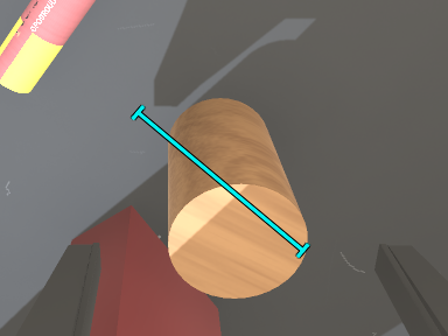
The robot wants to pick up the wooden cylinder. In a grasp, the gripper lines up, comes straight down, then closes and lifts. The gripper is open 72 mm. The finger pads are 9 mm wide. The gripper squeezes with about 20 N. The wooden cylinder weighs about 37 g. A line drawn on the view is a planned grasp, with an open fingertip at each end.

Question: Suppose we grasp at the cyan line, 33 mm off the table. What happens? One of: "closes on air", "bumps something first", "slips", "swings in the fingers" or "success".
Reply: success
